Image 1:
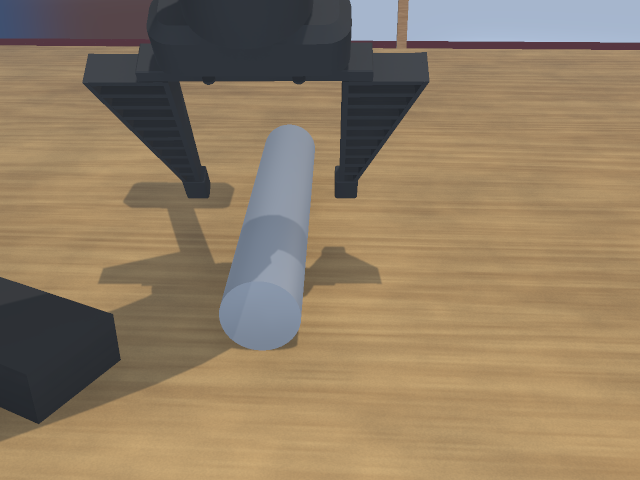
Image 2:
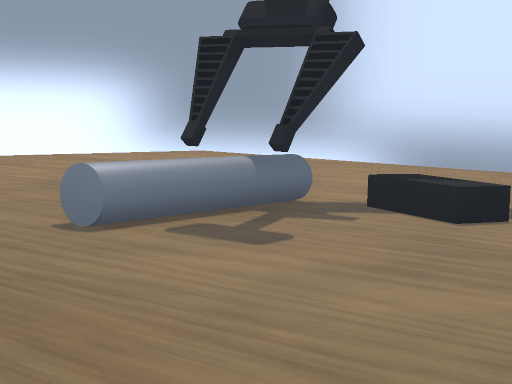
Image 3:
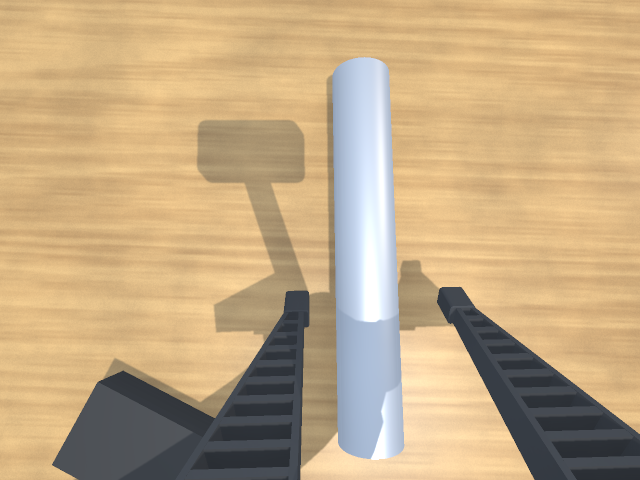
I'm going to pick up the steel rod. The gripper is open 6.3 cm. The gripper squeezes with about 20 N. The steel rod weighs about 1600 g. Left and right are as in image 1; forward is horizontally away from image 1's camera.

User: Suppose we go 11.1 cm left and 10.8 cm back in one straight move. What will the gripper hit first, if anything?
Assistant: Nothing
